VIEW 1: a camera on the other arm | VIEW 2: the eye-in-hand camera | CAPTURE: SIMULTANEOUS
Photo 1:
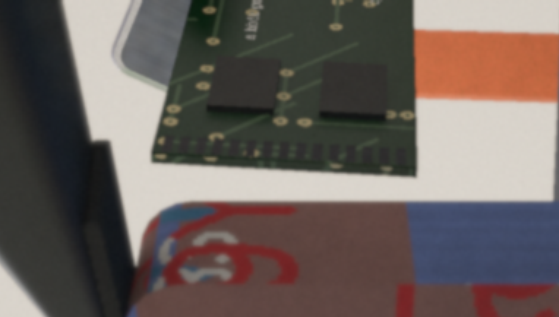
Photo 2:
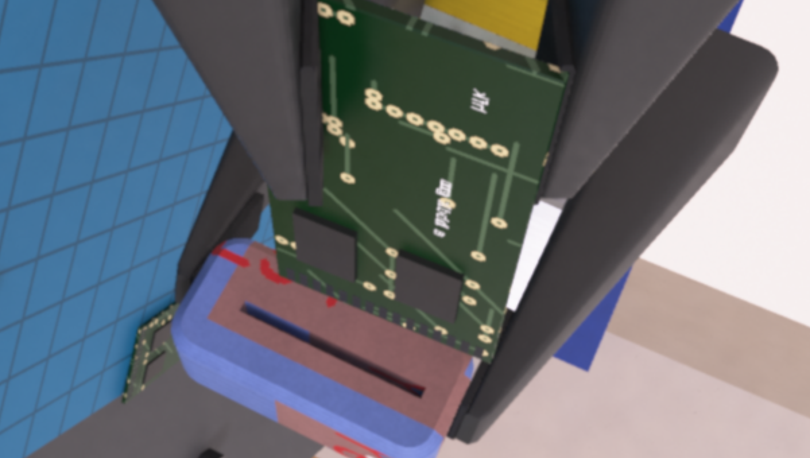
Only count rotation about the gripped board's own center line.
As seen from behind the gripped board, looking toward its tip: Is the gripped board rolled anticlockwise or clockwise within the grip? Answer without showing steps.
Clockwise
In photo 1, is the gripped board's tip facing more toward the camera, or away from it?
Toward
